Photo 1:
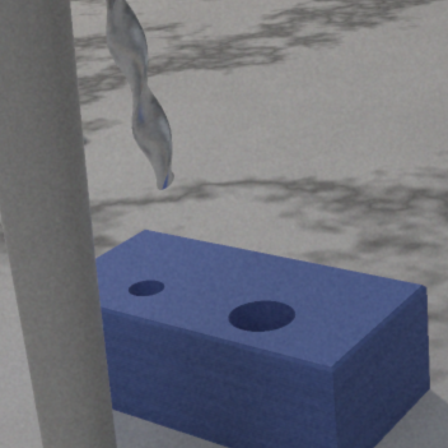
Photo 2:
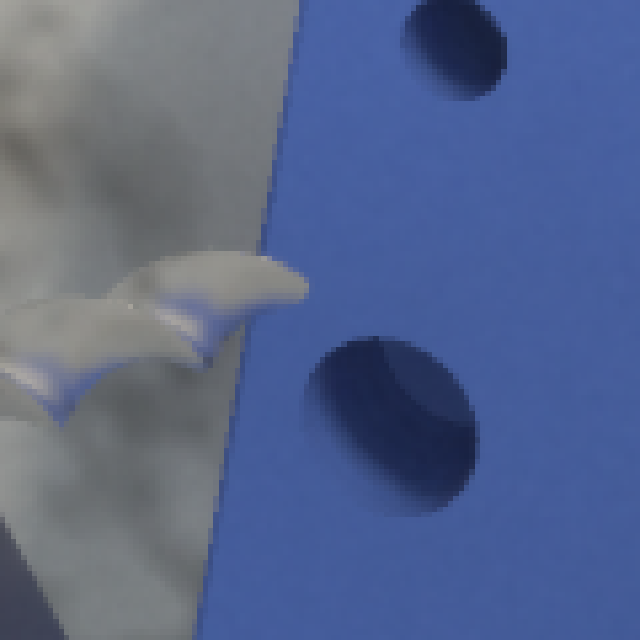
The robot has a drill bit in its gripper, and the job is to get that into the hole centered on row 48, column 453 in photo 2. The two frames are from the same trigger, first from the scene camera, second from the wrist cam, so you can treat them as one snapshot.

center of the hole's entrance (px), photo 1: [146, 288]
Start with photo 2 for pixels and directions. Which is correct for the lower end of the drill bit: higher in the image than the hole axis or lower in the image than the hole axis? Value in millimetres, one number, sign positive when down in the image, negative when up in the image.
11.0
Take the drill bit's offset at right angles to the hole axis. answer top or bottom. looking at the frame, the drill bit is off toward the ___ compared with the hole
bottom
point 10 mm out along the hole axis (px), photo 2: [418, 77]
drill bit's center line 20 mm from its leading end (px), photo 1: [139, 89]
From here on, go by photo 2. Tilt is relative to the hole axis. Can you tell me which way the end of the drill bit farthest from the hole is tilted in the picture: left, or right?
Left
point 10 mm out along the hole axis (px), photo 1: [141, 245]
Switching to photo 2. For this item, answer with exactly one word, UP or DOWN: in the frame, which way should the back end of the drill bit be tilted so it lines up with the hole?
DOWN
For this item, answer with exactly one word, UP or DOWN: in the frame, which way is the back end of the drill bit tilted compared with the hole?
UP
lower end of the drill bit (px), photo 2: [259, 287]
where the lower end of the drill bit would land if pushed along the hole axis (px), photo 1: [179, 307]
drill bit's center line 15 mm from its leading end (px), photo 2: [151, 326]
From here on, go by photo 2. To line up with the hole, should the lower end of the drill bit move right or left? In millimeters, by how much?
6.1 mm right
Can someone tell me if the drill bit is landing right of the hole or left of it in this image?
It's landing left of it.
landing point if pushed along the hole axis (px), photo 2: [372, 187]
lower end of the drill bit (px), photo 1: [165, 180]
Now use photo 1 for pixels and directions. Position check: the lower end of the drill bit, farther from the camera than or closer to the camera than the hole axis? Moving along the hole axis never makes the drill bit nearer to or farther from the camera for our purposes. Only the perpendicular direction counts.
closer
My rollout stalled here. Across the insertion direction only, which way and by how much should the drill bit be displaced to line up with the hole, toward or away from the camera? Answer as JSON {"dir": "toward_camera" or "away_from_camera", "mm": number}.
{"dir": "away_from_camera", "mm": 10.9}
